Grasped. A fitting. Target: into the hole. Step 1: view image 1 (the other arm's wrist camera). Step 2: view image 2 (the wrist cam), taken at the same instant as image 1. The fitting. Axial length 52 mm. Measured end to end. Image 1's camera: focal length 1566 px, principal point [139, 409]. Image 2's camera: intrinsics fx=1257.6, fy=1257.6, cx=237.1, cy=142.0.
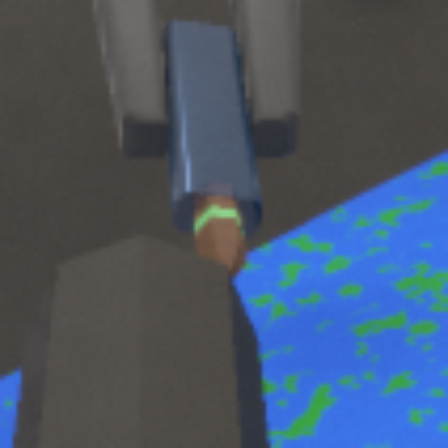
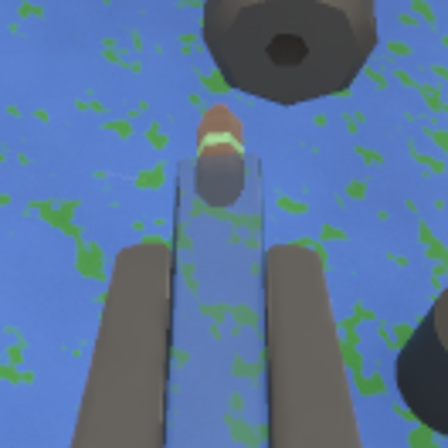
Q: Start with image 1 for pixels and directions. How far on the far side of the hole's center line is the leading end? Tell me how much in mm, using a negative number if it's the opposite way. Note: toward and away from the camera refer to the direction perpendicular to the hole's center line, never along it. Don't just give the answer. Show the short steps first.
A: Image 1: leading end at [224, 276], hole at [146, 327]
Image 2: leading end at [220, 110], hole at [287, 50]
Let g be the gap along the axis, d the offset away from image 1's camera, and s the offset to the right in image 1
s ≈ 7.7 mm
In image 1 it looks 5.1 mm out along the axis: 0.52 g - 0.85 d + 0.04 s = 5.1
In image 2 it looks 6.9 mm out along the axis: 0.62 g + 0.78 d - 0.08 s = 6.9
Solving: g = 10.9 mm, d = 1.0 mm
So: 1.0

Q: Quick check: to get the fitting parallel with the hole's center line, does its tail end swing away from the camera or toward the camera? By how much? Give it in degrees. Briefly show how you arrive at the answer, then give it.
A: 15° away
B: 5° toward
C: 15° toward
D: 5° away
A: Leading end at [224, 276]
50 mm back along its center line: [199, 48]
If it were straight, that would be at [209, 79]
The difference has a component of 32.1 px toward the camera
At about 7.67 px/mm, that's 32.1 / 7.67 = 4.2 mm
Its tail end leans asin(4.2 / 50) = 5° that way, so its leading end points away from the camera
So: D
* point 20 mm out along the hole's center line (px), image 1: [147, 227]
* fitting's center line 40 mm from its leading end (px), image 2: [217, 374]
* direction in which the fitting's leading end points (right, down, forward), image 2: [0.00, -0.61, 0.79]
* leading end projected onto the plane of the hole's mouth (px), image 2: [223, 52]
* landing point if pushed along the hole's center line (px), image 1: [228, 333]

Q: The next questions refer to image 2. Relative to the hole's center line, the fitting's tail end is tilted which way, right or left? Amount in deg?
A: right, 2°

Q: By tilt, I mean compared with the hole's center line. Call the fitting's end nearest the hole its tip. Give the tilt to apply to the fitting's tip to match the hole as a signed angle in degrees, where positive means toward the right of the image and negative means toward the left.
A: +2°
